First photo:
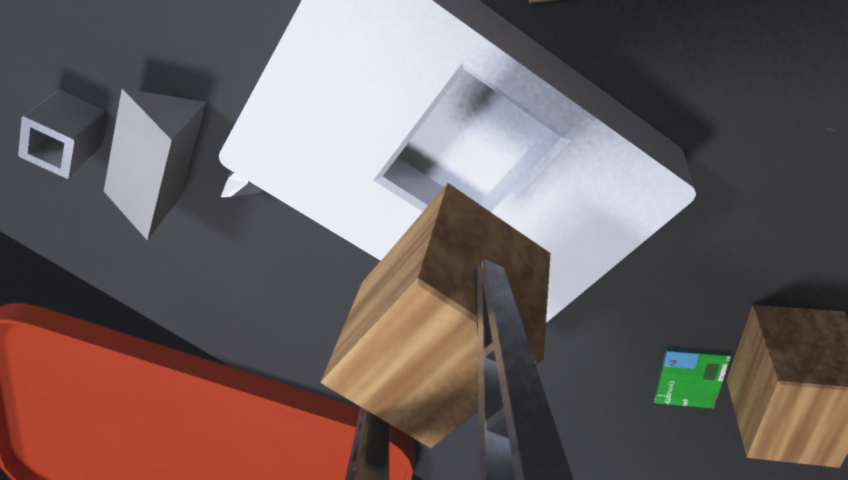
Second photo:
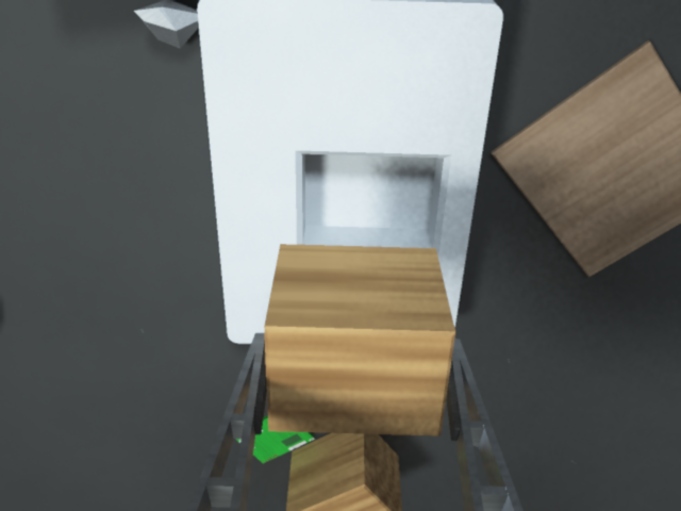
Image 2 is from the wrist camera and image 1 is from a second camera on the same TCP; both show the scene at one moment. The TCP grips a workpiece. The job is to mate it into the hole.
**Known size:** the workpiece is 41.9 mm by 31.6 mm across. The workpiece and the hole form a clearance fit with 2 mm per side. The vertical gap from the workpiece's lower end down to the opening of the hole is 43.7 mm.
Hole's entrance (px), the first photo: (467, 161)
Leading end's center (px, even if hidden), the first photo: (451, 266)
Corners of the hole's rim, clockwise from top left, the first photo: (463, 72), (561, 140), (470, 236), (381, 179)
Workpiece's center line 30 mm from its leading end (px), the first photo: (431, 346)
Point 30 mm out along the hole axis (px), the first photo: (456, 217)
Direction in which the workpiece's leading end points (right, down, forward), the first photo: [0.20, -0.57, 0.80]
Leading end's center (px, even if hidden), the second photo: (355, 293)
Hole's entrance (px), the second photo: (370, 207)
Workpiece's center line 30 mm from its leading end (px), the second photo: (356, 362)
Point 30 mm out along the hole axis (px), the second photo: (372, 255)
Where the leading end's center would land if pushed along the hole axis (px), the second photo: (355, 217)
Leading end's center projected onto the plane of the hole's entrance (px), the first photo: (468, 178)

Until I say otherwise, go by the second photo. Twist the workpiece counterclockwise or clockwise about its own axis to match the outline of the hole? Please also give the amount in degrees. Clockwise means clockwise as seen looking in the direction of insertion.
0 deg

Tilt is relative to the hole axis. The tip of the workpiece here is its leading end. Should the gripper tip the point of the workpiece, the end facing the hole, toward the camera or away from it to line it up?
Toward the camera

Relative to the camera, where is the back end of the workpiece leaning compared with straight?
Toward the camera

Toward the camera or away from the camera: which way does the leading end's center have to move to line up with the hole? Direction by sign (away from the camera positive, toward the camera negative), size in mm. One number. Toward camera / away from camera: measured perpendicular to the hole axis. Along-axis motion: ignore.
-3.6

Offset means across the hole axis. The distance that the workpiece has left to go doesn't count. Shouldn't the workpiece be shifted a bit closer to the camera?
Yes

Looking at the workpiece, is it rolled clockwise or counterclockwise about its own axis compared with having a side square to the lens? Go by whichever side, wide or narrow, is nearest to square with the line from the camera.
Clockwise
